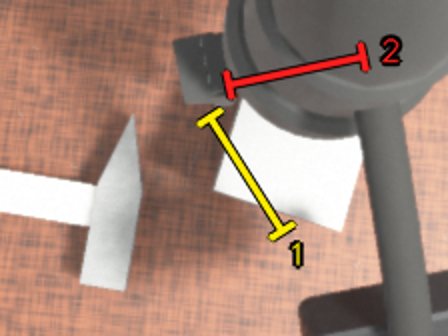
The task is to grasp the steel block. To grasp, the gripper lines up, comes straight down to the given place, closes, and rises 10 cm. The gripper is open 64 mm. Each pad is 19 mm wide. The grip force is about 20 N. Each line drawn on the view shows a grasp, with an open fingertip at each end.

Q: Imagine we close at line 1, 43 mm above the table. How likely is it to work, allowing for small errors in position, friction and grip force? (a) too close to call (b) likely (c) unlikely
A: c
